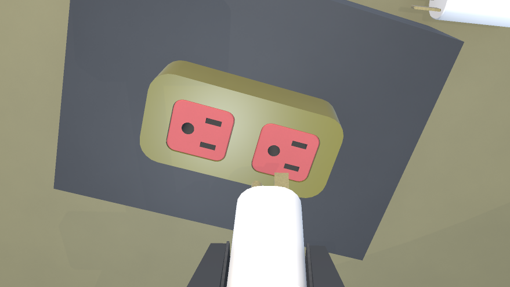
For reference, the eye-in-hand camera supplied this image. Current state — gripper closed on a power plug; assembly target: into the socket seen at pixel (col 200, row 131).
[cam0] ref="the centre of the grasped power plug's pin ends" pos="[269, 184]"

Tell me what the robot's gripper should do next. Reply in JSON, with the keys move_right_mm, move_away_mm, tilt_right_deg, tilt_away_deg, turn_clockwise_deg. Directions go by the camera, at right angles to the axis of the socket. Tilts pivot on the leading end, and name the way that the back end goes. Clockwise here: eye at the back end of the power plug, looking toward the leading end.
{"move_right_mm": -36.1, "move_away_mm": -11.6, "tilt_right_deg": -1, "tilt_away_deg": -10, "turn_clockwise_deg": 15}
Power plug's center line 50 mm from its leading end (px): [267, 272]
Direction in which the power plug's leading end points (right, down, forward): [0.00, -0.56, 0.83]
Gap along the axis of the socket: 18.3 mm
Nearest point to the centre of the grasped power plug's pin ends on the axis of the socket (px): [193, 147]
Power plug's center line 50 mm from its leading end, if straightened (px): [269, 255]
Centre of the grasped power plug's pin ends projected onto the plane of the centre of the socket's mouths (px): [269, 166]
